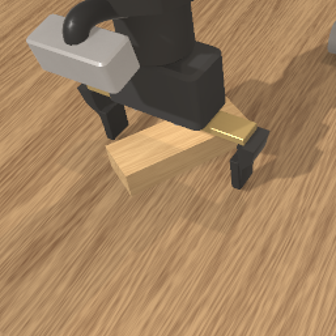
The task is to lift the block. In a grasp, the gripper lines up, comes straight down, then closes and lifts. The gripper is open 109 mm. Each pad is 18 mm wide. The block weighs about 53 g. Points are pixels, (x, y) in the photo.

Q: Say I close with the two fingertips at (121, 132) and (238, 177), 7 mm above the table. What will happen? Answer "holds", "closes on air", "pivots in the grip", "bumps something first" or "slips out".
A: holds
